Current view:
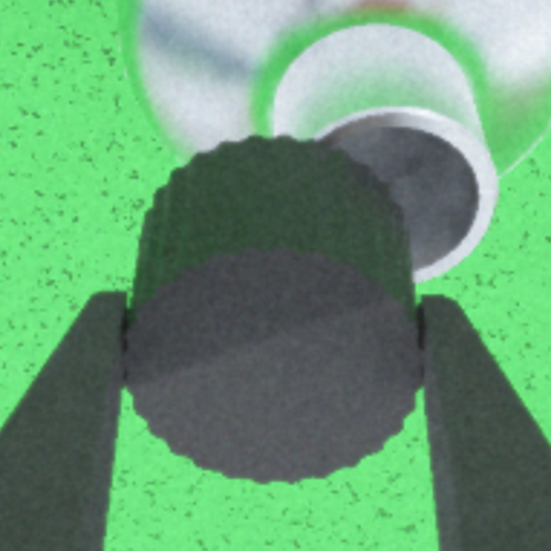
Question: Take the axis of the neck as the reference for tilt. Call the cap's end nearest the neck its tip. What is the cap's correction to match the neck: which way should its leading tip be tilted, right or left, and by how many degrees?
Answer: Left, 3 degrees
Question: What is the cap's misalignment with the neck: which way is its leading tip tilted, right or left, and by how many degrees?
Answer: Right, 3 degrees
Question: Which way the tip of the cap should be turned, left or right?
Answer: It should be turned to the left.
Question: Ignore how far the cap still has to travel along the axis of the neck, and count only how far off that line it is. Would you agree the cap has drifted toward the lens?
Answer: No
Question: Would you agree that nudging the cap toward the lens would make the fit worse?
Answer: No
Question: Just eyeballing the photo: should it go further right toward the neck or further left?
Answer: It should go further right.
